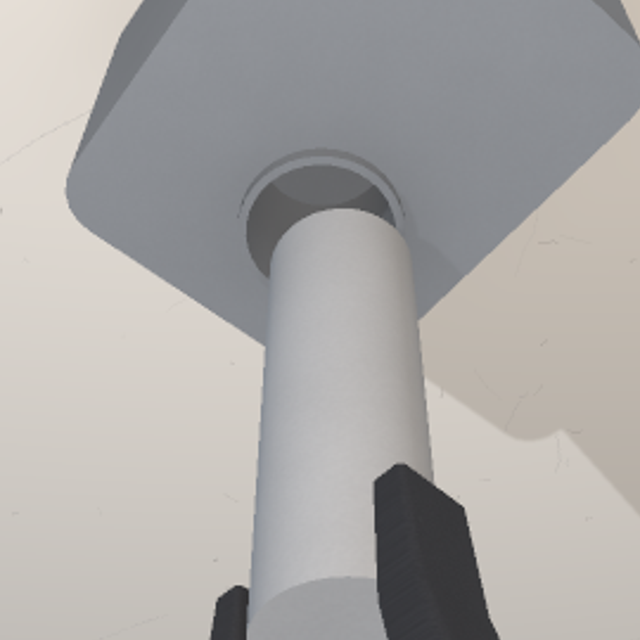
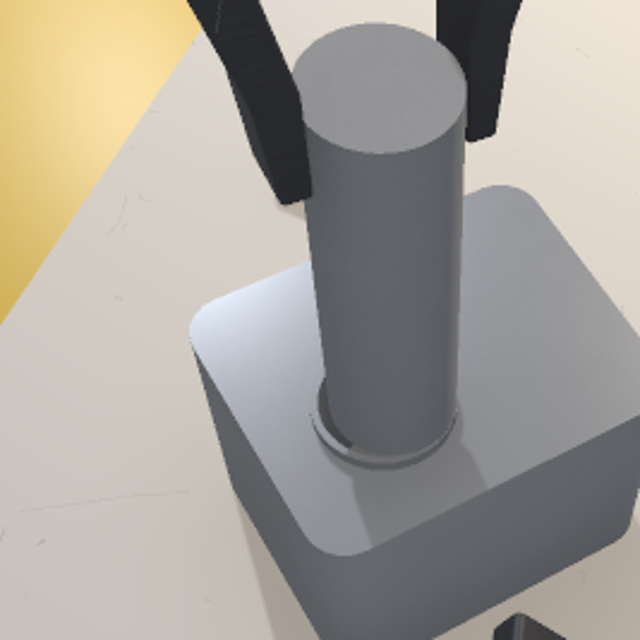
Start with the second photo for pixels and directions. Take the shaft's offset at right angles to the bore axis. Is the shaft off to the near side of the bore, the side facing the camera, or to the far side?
near

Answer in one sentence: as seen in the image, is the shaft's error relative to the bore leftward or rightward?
Its error is rightward.

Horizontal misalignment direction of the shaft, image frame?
right

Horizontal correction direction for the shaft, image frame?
left
